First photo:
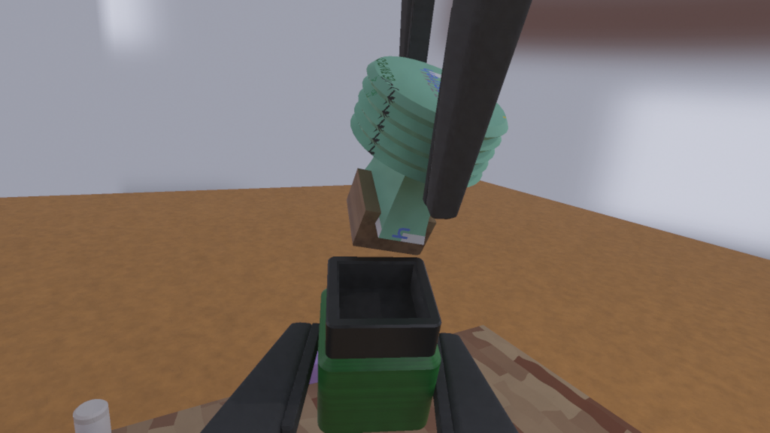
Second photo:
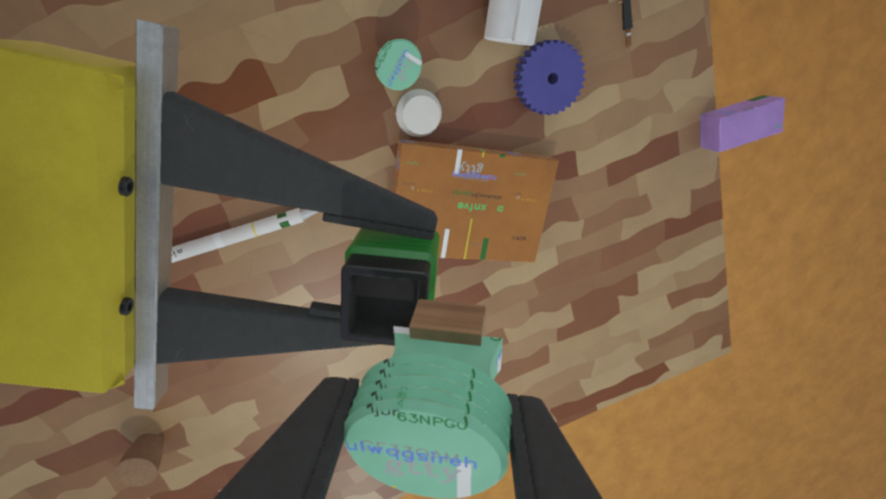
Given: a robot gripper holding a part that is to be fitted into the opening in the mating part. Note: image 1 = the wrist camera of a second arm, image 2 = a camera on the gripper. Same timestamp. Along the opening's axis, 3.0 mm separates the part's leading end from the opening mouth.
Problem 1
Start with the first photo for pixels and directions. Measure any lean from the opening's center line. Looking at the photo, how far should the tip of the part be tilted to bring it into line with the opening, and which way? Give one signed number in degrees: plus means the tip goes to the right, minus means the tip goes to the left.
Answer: 14.3°
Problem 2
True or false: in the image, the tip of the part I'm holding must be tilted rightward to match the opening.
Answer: True
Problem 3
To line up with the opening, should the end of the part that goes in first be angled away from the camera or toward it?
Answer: toward
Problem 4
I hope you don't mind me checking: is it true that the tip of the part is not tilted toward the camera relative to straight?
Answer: Yes
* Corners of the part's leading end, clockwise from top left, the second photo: (420, 299), (484, 305), (482, 352), (423, 345)
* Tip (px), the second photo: (452, 326)
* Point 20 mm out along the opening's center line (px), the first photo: (388, 206)
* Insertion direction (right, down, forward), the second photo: [0.04, -0.35, 0.94]
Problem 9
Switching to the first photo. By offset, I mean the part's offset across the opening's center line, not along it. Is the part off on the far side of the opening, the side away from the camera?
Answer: Yes
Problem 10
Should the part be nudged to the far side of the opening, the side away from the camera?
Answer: No
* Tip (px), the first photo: (380, 228)
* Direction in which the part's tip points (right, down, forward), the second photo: [0.18, -0.54, 0.82]
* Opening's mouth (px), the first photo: (380, 287)
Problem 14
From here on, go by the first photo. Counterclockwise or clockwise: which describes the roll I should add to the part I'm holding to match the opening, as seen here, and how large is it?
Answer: Clockwise, 4.8°.
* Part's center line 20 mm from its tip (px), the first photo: (409, 161)
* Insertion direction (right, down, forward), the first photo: [-0.09, 0.86, 0.50]
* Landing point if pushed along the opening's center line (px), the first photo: (379, 238)
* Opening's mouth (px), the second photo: (383, 308)
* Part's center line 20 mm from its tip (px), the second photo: (438, 386)
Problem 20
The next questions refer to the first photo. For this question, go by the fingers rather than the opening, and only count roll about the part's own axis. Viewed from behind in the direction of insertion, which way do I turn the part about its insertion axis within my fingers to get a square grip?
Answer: Clockwise
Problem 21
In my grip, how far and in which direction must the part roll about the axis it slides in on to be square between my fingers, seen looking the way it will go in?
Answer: 5.6° clockwise
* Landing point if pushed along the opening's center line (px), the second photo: (452, 320)
